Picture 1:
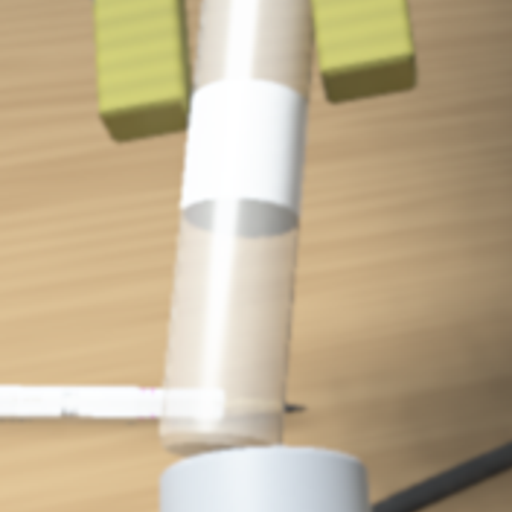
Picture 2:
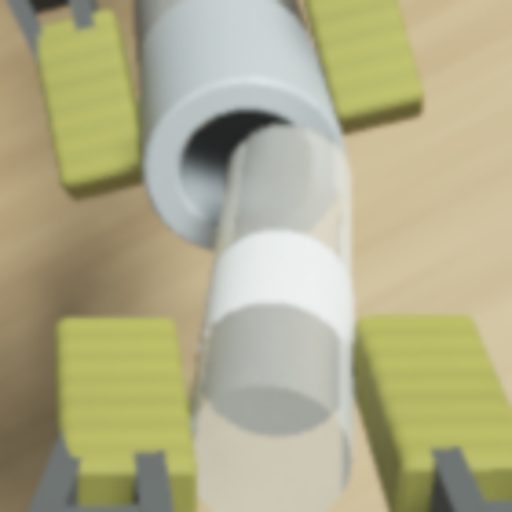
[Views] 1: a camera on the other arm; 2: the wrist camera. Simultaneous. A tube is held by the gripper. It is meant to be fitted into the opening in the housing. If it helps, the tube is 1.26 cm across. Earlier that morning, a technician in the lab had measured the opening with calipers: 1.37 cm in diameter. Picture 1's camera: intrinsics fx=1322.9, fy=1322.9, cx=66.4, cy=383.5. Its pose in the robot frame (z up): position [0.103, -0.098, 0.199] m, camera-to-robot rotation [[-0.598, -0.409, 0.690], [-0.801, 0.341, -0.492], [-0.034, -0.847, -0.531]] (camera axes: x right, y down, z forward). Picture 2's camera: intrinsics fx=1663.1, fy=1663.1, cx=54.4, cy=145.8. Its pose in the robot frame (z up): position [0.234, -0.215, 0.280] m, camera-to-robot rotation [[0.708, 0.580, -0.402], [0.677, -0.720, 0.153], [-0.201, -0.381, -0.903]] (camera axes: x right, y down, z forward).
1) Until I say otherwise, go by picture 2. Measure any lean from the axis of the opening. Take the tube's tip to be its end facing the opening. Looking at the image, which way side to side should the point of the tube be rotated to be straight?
Left
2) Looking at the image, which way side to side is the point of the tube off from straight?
Right
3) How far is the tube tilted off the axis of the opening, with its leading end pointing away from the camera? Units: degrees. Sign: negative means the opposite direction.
6
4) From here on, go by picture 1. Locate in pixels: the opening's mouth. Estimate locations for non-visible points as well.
(262, 473)
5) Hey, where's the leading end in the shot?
(219, 453)
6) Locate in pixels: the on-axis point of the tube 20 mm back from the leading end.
(235, 269)
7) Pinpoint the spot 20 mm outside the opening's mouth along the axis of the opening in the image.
(252, 292)
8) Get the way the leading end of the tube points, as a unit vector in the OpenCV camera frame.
[-0.11, 0.97, -0.21]
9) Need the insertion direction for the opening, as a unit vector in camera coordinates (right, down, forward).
[0.01, 0.95, -0.31]
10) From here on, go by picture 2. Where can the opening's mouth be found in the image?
(244, 170)
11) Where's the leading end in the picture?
(288, 178)
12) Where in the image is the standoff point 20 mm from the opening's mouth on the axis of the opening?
(263, 270)
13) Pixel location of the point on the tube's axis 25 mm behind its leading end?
(279, 292)
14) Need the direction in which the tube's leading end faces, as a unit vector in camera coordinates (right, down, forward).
[0.16, -0.39, 0.91]
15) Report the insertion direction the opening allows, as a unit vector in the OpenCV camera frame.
[0.02, -0.45, 0.89]
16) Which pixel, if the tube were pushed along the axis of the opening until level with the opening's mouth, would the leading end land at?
(286, 167)
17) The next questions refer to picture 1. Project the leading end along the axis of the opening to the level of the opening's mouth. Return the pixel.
(220, 476)
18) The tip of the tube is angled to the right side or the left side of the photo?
It is angled to the left side.
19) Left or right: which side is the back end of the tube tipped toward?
Right
